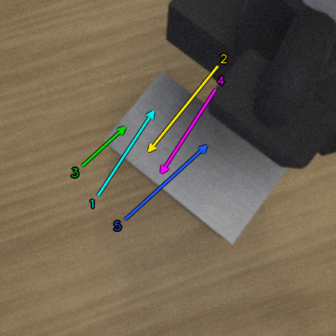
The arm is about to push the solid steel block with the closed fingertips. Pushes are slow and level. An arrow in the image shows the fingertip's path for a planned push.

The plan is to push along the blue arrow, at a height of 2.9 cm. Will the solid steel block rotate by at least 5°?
No
